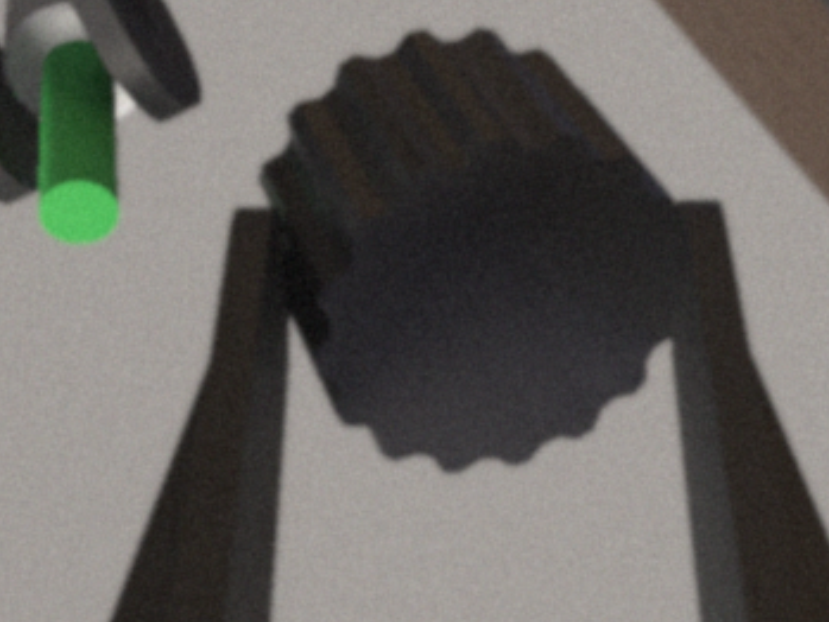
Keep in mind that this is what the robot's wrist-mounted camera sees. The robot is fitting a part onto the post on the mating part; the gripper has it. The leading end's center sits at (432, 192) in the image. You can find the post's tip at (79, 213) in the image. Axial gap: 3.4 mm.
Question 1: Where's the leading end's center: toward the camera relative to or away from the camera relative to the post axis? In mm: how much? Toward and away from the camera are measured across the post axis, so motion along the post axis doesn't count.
toward, 0.3 mm
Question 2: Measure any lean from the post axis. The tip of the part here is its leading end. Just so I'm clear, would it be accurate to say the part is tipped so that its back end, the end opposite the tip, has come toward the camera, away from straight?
Yes
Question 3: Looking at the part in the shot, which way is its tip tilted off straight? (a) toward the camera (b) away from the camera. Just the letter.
b
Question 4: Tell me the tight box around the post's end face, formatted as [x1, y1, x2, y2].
[38, 181, 119, 243]
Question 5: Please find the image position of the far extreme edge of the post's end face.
(85, 243)
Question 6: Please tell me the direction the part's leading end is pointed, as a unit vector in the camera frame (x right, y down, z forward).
[-0.35, -0.53, 0.78]
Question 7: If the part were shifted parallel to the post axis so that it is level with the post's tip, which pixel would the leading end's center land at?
(427, 171)
